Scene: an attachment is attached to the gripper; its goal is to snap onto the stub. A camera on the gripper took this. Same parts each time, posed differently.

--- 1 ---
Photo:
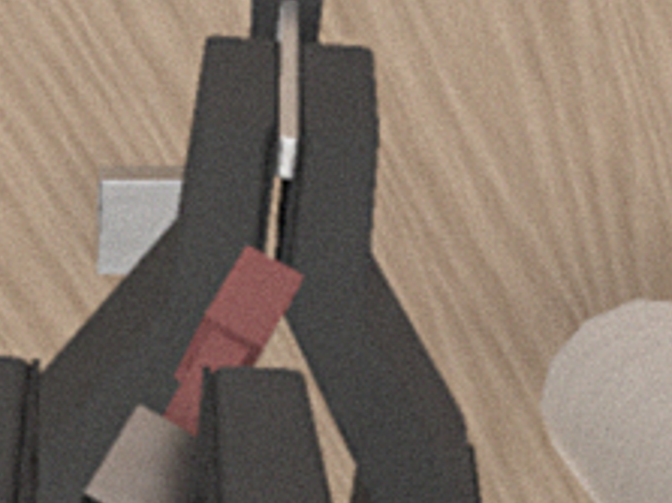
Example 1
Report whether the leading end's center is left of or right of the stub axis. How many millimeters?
left, 2.6 mm

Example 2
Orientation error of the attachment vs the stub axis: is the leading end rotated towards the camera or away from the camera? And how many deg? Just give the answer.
towards, 3°

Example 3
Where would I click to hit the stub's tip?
[285, 160]

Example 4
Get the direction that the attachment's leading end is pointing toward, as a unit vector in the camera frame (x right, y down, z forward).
[0.42, -0.59, 0.69]

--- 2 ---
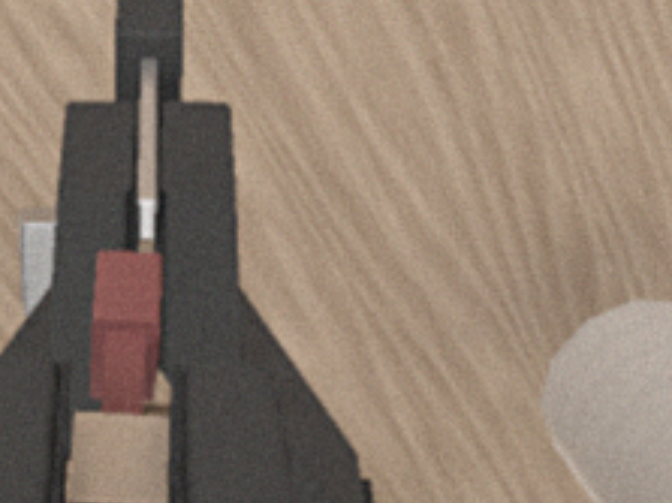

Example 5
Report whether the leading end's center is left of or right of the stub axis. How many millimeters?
left, 1.9 mm

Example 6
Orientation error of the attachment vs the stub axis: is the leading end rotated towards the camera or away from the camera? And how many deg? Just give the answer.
0°

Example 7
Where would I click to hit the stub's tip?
[146, 222]

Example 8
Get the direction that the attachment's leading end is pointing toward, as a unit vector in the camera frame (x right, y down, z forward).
[0.05, -0.58, 0.81]

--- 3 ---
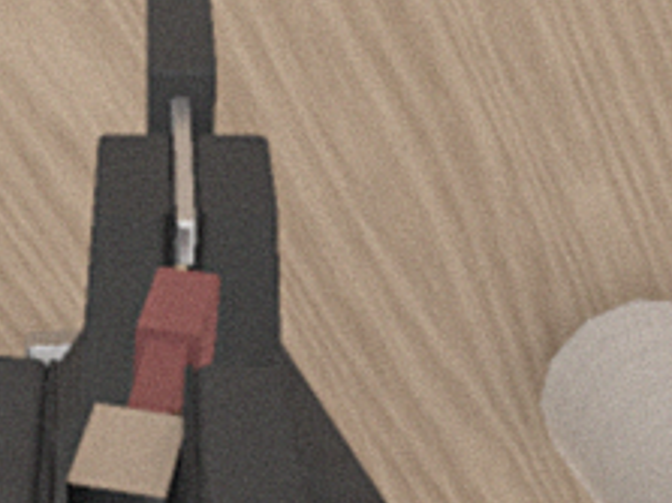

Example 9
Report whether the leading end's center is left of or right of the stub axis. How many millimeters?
left, 0.1 mm

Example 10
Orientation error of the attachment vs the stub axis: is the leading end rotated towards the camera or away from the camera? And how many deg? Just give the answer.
0°

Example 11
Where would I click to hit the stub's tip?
[185, 245]

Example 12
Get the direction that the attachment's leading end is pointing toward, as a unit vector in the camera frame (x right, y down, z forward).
[0.22, -0.50, 0.84]

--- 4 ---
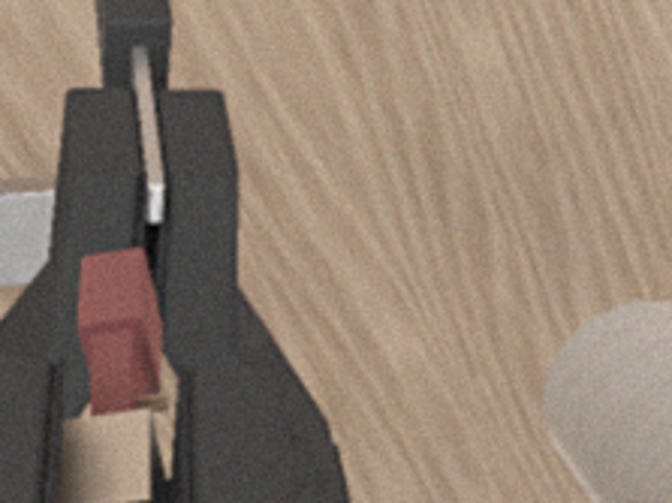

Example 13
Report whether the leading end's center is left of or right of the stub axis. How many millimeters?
left, 4.7 mm

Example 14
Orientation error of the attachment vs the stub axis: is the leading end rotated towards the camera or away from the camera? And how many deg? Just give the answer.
away, 1°

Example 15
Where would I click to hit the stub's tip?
[154, 205]

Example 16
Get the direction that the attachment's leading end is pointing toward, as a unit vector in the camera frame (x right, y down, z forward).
[0.03, -0.59, 0.81]

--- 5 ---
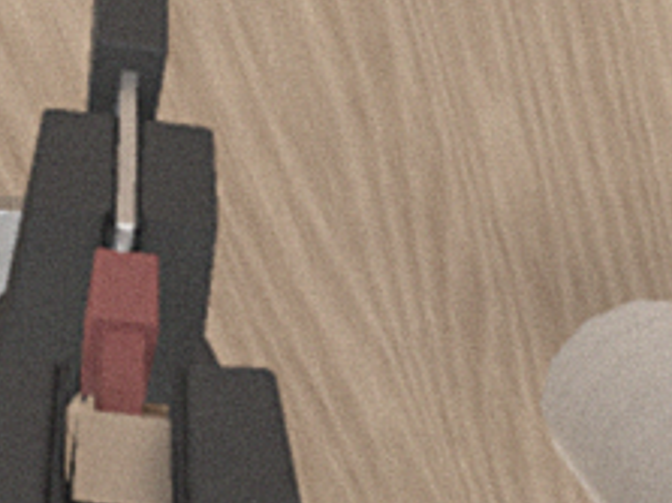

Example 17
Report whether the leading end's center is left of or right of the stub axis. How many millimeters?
0.0 mm

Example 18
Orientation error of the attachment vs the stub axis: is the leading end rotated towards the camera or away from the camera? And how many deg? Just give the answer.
0°

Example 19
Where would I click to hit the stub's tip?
[122, 246]

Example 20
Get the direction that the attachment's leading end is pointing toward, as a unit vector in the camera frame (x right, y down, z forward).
[0.03, -0.59, 0.81]

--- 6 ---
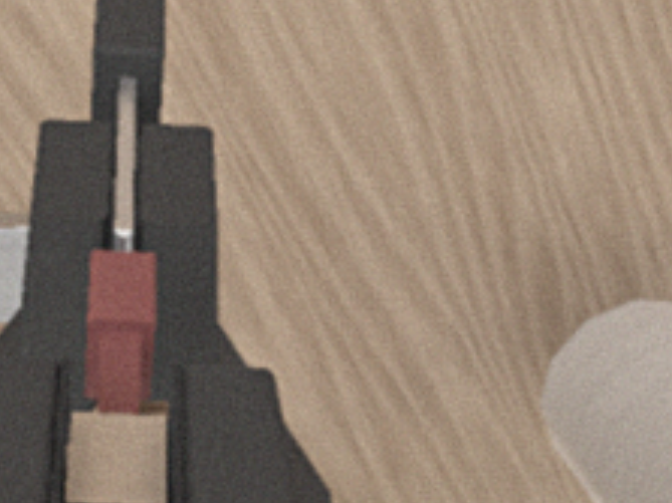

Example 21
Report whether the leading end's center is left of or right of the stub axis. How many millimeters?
0.0 mm

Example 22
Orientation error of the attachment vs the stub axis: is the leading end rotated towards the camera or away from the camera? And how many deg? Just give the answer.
0°

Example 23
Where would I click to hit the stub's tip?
[122, 252]

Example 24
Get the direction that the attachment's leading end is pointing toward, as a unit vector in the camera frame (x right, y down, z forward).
[0.03, -0.59, 0.81]

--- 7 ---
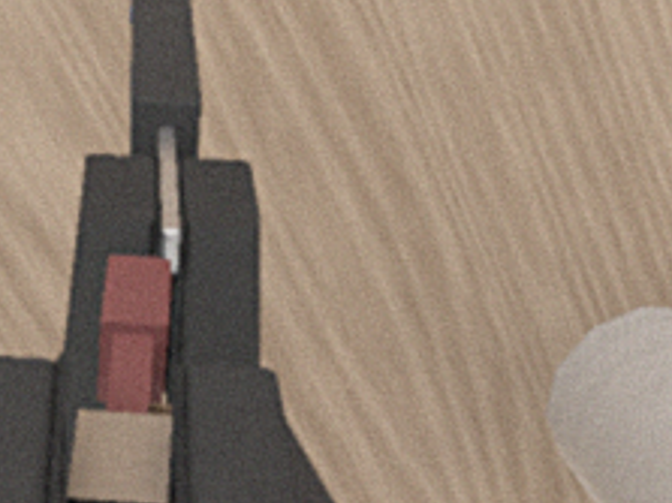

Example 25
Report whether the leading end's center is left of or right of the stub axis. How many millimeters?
left, 3.6 mm

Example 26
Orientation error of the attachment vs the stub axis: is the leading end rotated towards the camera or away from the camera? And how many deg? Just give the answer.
towards, 10°

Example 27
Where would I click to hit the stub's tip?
[169, 252]

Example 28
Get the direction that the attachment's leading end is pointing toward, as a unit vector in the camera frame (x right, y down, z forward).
[0.08, -0.56, 0.82]

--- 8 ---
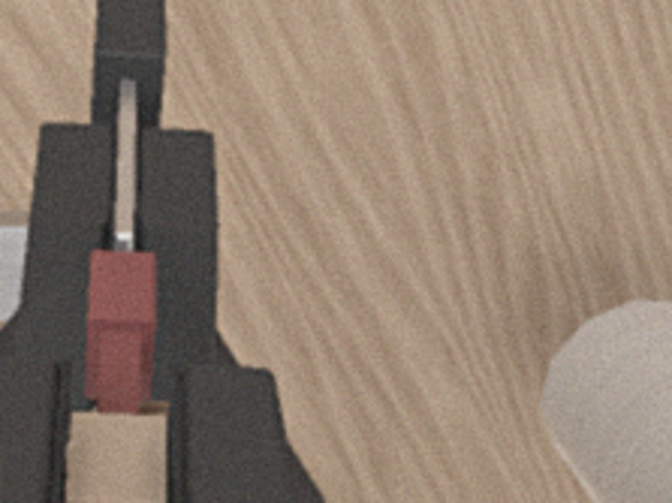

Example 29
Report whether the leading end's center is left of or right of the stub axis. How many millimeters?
0.0 mm

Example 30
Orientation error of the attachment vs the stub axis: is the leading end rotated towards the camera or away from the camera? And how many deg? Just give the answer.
0°

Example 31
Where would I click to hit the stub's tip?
[122, 256]

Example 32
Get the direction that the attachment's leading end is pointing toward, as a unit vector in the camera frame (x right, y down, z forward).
[0.03, -0.59, 0.81]
